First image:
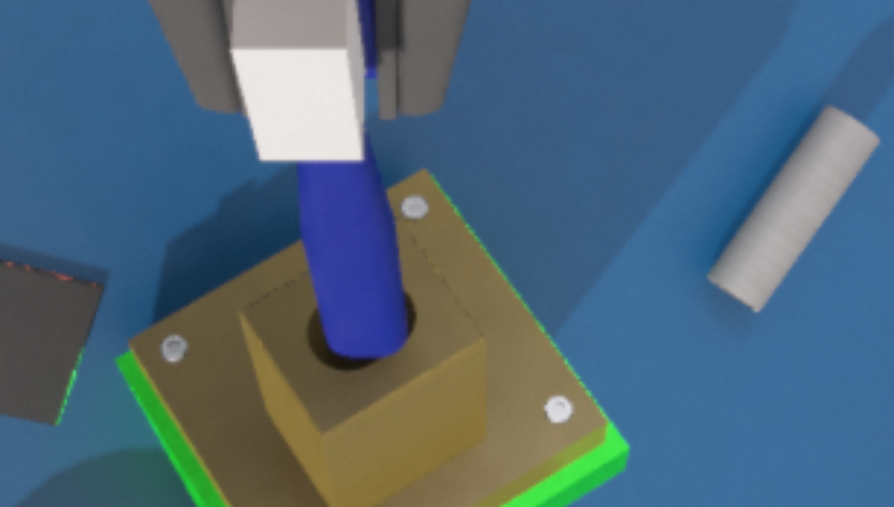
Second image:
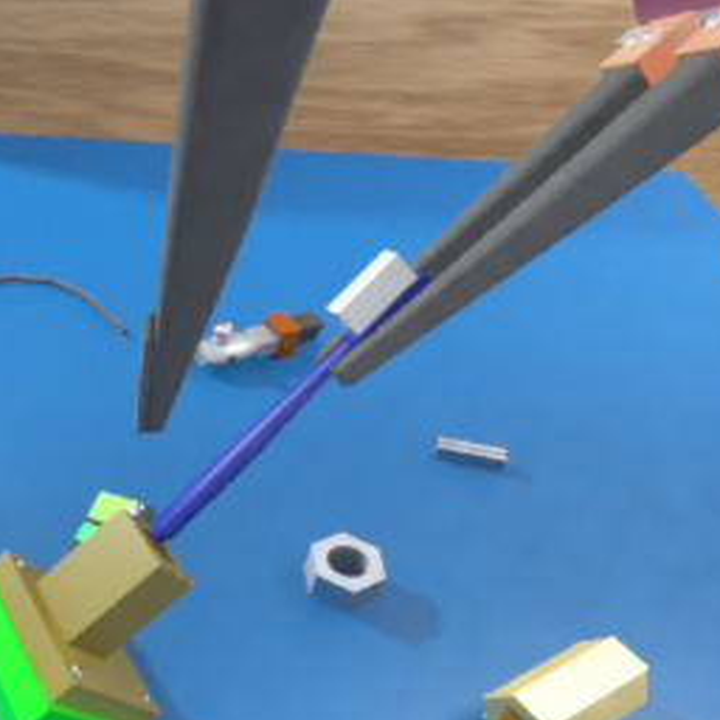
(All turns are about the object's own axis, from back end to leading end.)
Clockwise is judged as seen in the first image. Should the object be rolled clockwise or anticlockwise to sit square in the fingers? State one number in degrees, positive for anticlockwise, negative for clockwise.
0

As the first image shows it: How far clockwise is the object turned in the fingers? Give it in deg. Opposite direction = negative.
0
